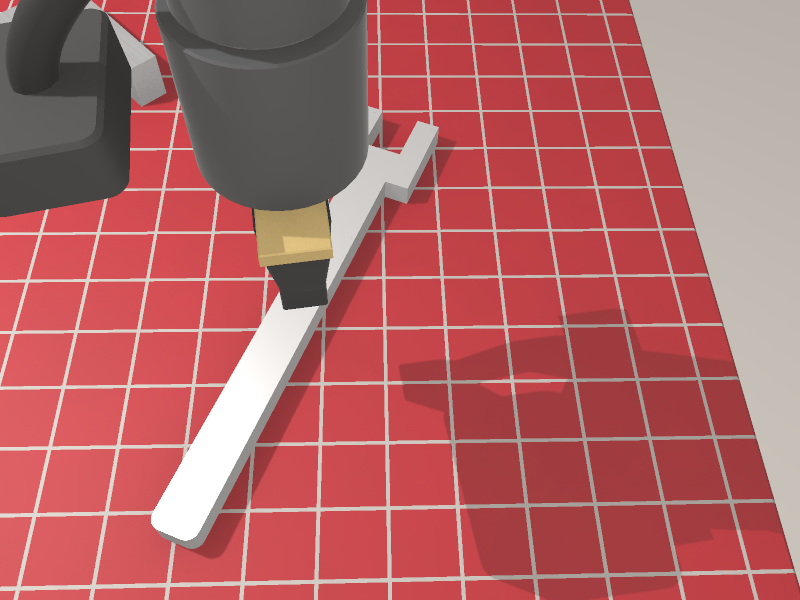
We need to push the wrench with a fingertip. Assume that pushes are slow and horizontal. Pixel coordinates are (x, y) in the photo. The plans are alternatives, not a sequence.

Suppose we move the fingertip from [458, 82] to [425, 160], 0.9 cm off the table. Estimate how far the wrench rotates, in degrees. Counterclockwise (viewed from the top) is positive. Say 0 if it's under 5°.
0

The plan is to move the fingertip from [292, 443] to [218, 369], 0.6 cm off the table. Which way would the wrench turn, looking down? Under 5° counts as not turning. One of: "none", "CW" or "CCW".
CW

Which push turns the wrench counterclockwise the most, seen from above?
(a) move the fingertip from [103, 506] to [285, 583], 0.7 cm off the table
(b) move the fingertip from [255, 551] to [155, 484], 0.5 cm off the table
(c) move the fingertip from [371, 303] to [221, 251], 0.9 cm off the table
(a)

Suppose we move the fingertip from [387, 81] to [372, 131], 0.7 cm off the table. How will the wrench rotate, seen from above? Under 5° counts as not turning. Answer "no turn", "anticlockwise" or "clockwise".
no turn

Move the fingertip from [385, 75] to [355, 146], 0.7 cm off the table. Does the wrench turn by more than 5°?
No.

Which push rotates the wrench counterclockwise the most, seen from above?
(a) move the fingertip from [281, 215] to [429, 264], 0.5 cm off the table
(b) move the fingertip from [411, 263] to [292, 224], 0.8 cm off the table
(b)
